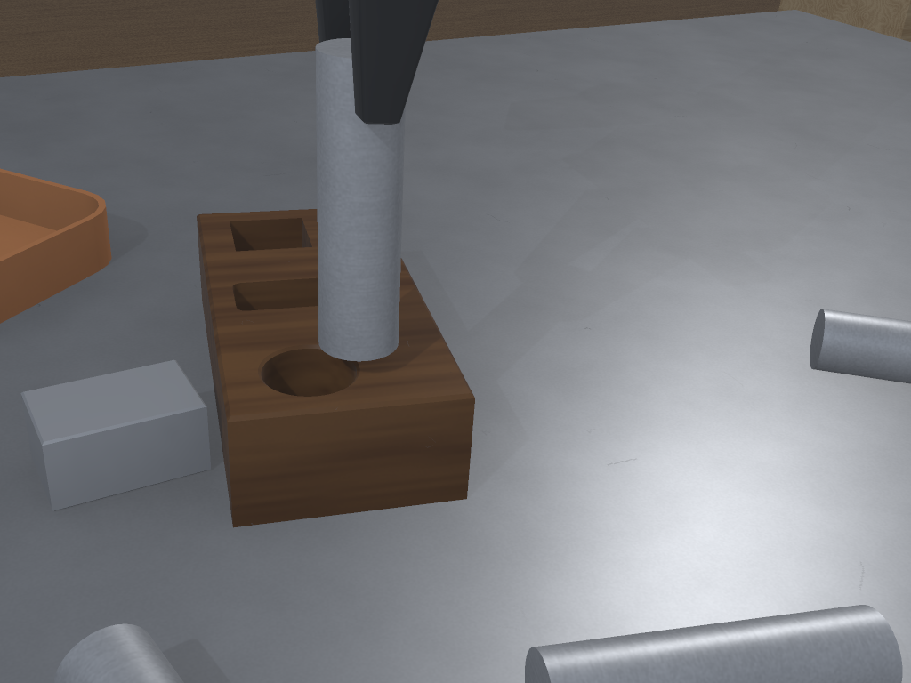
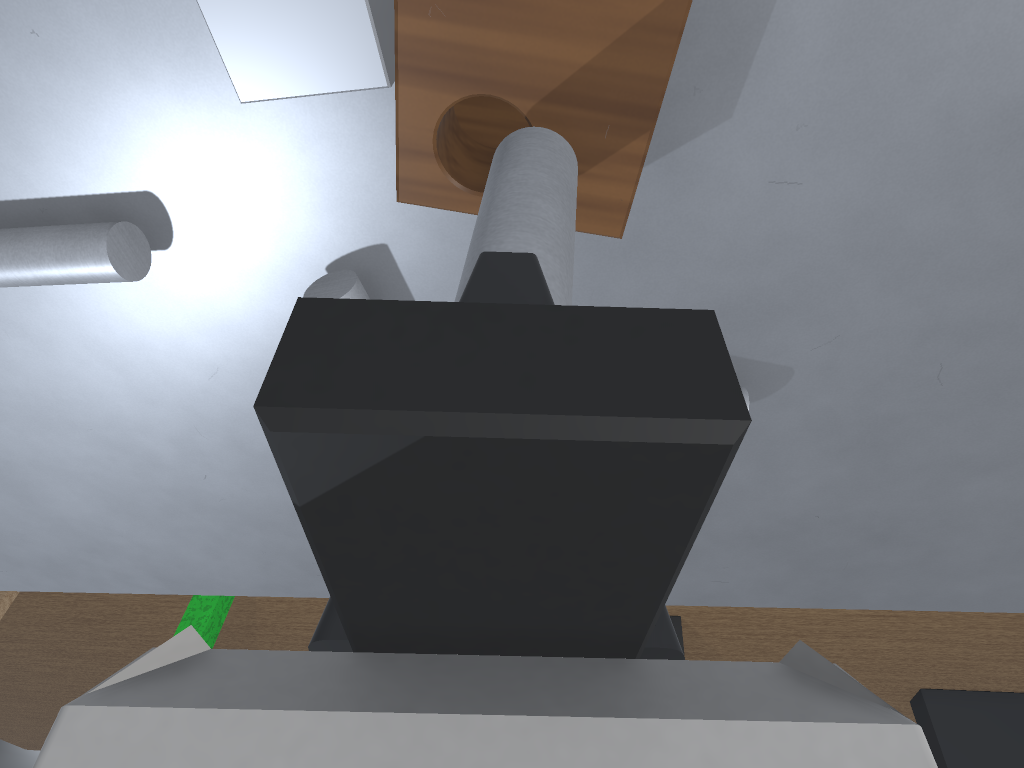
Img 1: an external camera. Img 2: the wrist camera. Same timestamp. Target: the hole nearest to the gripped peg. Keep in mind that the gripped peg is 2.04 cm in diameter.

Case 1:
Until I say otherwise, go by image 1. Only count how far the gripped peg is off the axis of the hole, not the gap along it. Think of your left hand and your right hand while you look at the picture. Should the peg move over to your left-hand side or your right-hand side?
It should move over to the left-hand side.

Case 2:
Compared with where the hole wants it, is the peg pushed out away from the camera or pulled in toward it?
Pushed out

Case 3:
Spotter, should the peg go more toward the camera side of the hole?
Yes
